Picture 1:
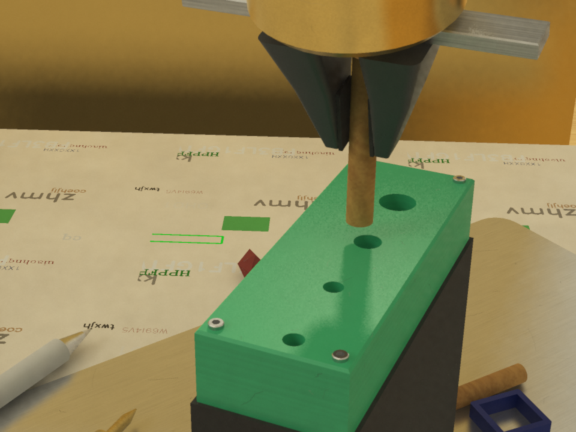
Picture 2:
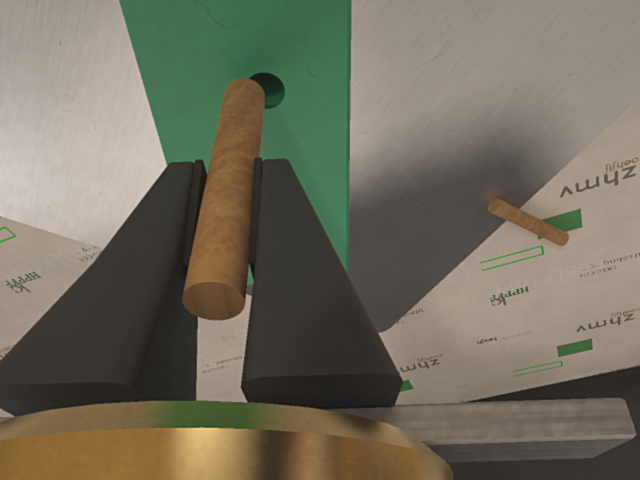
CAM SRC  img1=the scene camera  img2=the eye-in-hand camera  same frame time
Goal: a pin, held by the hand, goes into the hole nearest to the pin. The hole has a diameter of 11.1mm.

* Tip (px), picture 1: (359, 220)
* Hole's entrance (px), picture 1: (367, 241)
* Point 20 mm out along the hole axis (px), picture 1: (370, 195)
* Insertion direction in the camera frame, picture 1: [-0.01, 0.88, 0.47]
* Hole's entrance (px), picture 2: (264, 91)
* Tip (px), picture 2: (244, 96)
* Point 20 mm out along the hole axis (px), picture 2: (260, 132)
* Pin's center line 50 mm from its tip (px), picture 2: (224, 230)
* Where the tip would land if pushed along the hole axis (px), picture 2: (246, 83)
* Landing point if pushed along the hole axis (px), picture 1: (358, 236)
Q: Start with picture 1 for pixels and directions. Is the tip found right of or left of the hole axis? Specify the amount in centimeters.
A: Left, 0.4 cm
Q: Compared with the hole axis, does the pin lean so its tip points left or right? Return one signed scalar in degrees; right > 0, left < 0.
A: 0.0
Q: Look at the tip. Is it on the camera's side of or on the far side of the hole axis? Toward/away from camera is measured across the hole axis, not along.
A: Far side
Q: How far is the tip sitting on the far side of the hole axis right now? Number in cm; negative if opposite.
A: +0.4
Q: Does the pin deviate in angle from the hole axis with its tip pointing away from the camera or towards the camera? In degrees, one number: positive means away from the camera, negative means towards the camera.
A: 0.0
